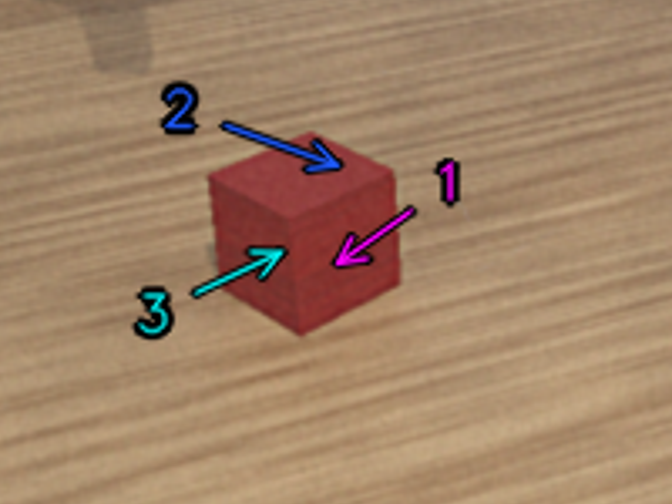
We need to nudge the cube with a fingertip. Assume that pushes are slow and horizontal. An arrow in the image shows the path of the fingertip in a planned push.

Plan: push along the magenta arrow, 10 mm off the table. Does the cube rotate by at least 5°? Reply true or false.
true
